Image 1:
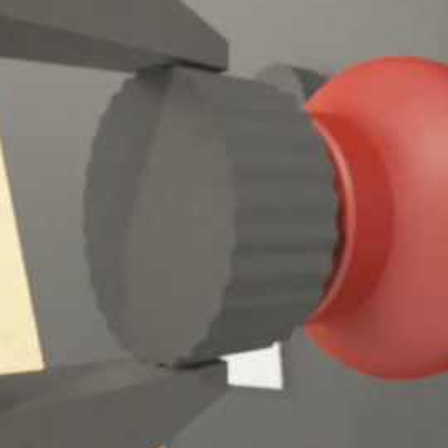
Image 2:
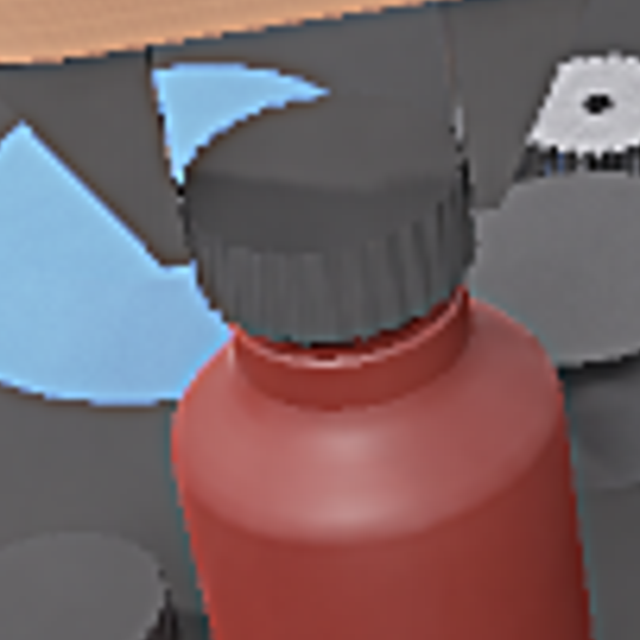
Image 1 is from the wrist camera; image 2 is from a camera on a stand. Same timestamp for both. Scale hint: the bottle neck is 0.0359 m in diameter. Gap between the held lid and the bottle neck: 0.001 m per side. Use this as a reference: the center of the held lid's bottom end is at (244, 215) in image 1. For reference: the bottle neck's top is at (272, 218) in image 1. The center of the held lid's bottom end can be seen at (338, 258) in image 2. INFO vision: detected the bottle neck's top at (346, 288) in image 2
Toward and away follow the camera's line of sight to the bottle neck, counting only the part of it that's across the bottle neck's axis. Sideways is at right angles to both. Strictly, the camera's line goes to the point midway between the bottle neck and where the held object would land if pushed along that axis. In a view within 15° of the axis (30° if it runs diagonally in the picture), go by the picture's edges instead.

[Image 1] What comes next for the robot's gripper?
It's lined up and straight, so slide it straight on.
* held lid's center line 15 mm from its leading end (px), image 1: (158, 215)
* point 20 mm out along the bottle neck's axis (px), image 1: (161, 218)
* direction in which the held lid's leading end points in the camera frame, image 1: [0.72, 0.00, 0.70]
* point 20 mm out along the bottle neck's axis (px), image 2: (328, 185)
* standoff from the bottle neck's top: 0.0058 m
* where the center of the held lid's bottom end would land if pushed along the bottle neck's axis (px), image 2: (343, 287)
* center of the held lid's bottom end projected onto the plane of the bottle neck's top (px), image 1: (273, 215)
